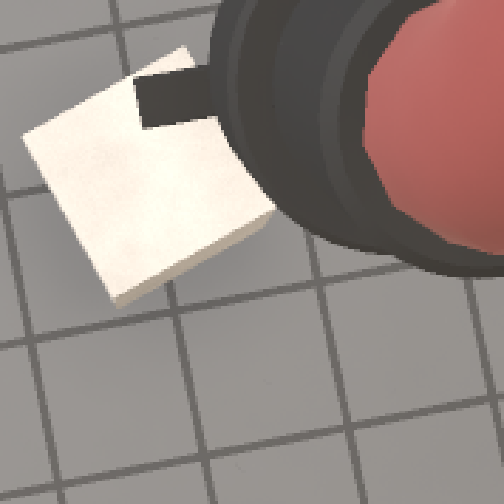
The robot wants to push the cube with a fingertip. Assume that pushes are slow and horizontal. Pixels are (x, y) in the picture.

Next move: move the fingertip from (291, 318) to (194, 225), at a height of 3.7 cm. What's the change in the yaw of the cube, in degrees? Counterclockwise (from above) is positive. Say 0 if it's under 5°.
0
